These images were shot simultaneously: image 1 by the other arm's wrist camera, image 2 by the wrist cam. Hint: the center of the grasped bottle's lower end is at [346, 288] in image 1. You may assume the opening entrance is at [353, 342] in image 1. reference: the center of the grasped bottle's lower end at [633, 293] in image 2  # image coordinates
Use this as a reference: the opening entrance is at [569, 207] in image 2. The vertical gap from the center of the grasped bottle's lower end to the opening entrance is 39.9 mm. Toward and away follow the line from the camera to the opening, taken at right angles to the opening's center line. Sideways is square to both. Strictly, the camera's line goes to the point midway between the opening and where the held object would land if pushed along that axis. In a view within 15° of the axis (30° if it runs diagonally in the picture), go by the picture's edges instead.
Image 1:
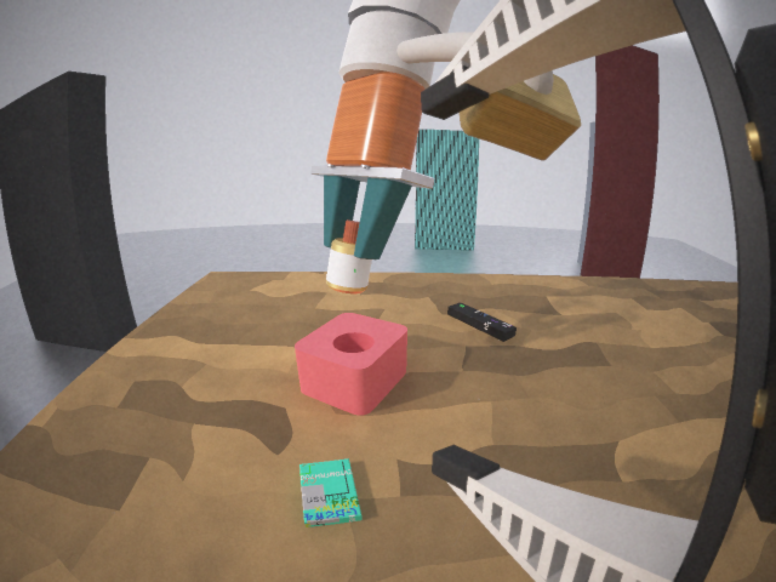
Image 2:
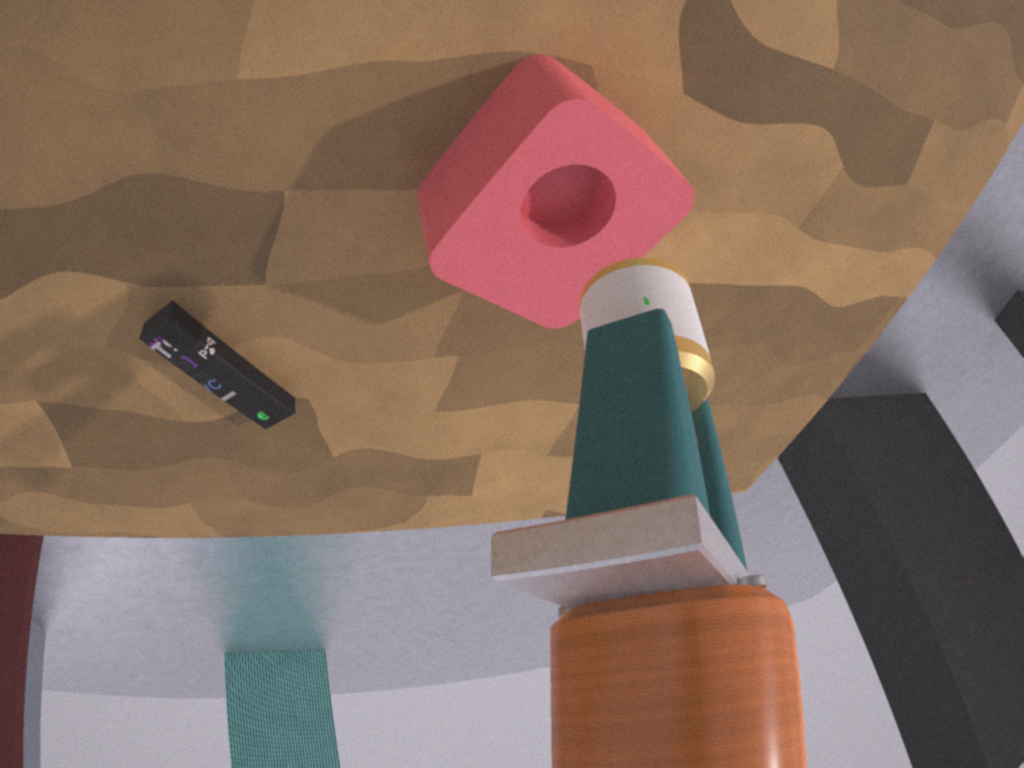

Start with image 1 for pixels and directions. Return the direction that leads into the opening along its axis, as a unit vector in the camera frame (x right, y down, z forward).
[0.00, 0.93, 0.37]
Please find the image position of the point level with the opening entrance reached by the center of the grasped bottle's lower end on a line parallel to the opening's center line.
[348, 344]
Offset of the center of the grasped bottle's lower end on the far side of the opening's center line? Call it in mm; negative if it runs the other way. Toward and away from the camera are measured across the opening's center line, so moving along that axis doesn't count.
-2
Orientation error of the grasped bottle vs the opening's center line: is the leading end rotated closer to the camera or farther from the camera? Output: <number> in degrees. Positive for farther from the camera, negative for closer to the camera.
-5
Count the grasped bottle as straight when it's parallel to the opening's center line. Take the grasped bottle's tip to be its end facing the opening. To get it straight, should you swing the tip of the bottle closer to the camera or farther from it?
farther
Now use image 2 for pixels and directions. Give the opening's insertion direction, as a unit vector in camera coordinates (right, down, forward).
[-0.22, -0.75, 0.62]
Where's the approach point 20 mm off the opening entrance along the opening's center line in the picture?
[591, 250]
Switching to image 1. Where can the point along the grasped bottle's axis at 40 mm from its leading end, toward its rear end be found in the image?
[356, 224]
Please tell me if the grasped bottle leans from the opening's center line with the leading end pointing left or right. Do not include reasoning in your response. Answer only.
left
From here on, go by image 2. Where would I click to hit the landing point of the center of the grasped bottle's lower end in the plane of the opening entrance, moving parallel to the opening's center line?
[581, 200]
